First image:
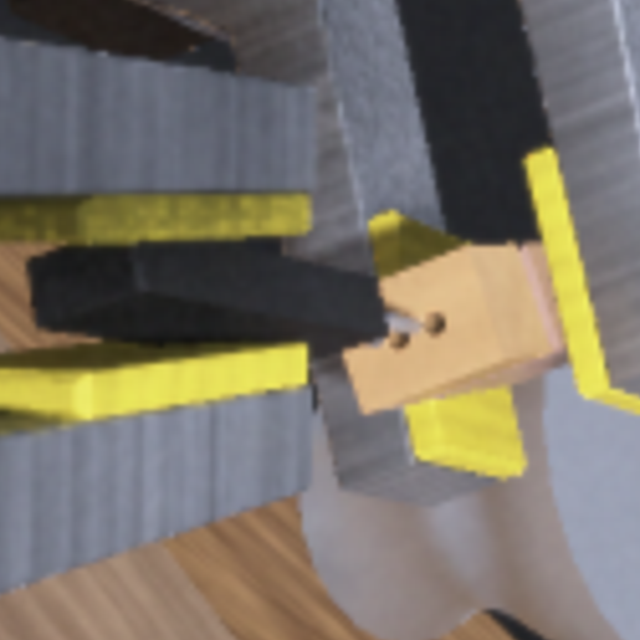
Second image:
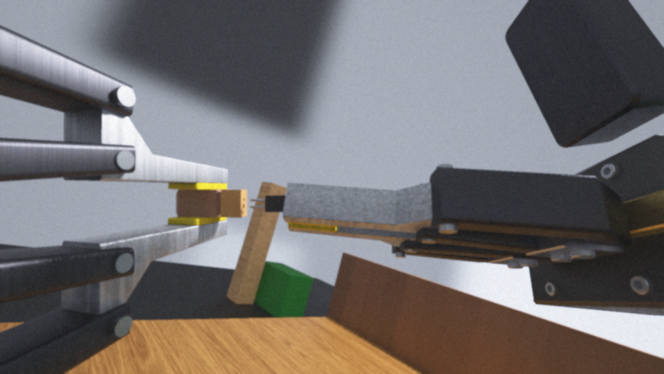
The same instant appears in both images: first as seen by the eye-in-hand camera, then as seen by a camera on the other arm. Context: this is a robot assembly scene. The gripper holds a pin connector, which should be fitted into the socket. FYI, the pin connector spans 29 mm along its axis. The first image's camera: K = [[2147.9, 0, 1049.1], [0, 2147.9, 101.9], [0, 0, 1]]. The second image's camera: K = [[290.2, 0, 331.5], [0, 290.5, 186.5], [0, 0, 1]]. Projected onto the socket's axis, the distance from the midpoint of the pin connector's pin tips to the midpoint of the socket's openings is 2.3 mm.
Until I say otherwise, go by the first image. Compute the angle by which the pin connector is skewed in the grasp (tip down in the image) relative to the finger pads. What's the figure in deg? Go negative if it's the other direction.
10

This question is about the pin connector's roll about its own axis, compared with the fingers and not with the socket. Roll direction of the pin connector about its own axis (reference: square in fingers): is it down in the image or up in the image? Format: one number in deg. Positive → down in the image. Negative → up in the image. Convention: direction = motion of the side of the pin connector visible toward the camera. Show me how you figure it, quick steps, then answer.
Across its tip, its midline runs from x=394, y=325 to x=397, y=340
Square in the fingers, that would run from x=396, y=325 to x=395, y=340
So it's rolled about 18° up in the image
Answer: -18

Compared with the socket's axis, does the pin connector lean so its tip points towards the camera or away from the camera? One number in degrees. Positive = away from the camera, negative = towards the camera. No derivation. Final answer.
-2

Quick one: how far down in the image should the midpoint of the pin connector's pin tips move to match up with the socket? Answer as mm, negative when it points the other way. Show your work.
Tip at x=396, y=333, socket at x=414, y=330
Gap along the axis ≈ 2.3 mm
Pushed straight in, it lands at x=413, y=330
Its miss has a component of 0.1 px down in the image
Scale that way ≈ 16.24 px/mm
Offset = 0.1 / 16.24 = 0.0 mm
Answer: 0.0

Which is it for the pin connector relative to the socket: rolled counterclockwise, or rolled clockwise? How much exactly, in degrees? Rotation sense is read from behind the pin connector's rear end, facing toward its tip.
Clockwise, 3°
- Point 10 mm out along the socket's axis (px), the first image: x=332, y=341
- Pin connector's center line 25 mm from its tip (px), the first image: x=138, y=285
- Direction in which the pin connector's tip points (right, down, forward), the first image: [0.22, 0.20, 0.96]
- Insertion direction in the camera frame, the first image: [0.18, 0.05, 0.98]
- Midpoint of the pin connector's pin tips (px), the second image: x=250, y=203
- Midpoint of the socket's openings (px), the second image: x=244, y=203
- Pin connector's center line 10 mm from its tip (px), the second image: x=276, y=203
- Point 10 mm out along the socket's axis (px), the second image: x=271, y=203
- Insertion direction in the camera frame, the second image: [-1.00, -0.01, -0.01]
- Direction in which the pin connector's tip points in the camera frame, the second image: [-0.99, 0.00, 0.15]
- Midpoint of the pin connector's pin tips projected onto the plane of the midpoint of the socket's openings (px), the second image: x=244, y=203

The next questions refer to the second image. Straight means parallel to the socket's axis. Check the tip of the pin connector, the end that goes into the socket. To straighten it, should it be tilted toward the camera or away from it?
Toward the camera

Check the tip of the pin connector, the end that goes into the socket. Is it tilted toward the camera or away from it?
Away from it
